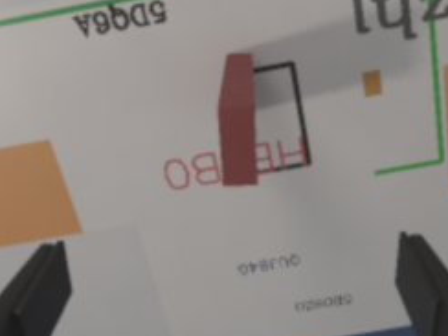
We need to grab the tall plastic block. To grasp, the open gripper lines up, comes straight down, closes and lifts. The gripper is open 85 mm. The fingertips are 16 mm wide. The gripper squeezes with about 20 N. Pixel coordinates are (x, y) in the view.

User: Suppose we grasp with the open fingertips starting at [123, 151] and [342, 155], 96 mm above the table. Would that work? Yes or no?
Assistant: No
